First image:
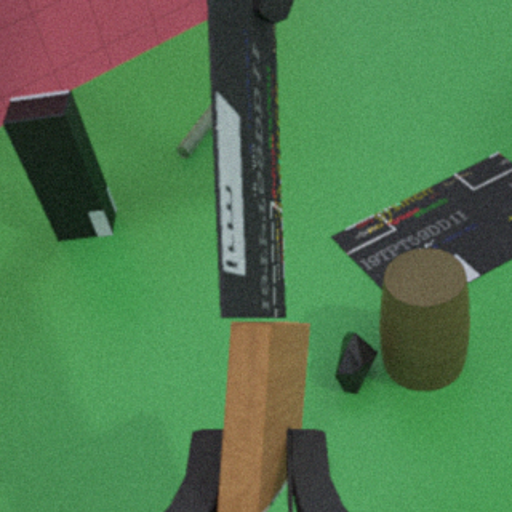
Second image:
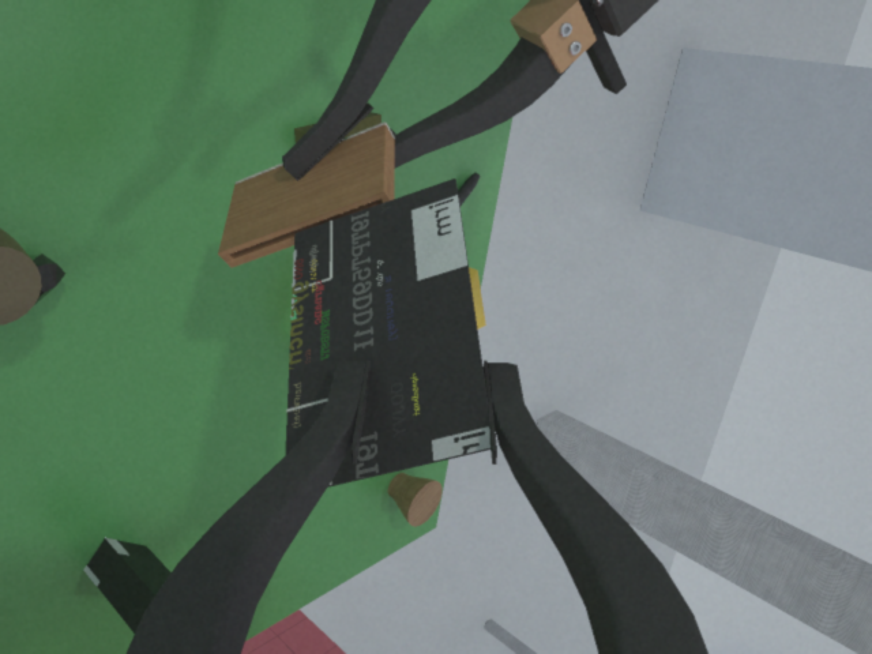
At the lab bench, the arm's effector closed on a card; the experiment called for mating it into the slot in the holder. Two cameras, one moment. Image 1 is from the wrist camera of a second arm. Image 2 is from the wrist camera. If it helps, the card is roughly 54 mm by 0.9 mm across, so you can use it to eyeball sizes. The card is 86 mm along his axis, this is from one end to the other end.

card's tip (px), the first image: (259, 318)
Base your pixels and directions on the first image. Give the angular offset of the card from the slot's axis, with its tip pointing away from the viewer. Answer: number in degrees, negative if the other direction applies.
-1
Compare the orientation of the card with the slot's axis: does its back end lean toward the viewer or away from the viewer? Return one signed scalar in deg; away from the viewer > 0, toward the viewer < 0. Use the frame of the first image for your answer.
1
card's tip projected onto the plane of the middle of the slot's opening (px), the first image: (258, 323)
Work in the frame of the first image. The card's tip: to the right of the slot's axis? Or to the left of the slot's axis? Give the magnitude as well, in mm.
left, 3.6 mm
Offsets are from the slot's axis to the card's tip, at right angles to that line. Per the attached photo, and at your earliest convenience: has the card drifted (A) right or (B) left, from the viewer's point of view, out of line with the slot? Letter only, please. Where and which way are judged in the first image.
B
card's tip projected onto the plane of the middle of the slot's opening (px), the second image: (373, 205)
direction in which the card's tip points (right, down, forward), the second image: [-0.08, -0.83, 0.56]
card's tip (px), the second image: (372, 207)
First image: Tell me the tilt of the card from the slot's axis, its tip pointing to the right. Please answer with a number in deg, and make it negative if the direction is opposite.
6
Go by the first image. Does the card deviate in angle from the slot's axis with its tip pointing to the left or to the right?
right
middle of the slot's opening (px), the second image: (303, 231)
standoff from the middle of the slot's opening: 0.9 mm
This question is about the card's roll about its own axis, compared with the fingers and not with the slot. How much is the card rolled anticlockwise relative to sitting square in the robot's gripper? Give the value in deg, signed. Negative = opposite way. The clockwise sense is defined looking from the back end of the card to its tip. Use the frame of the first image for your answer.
21
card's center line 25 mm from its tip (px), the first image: (253, 180)
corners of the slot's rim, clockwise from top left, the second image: (229, 256), (379, 200), (383, 205), (233, 260)
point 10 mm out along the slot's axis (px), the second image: (300, 253)
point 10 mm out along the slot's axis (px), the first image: (280, 275)
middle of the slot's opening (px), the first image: (277, 322)
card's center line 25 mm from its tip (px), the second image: (375, 270)
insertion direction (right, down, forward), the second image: [-0.04, -0.77, 0.64]
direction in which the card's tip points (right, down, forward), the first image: [0.04, 1.00, 0.08]
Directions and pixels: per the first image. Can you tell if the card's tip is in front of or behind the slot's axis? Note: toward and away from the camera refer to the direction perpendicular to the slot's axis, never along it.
in front
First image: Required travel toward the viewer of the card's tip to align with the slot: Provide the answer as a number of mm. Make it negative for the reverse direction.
-24.5
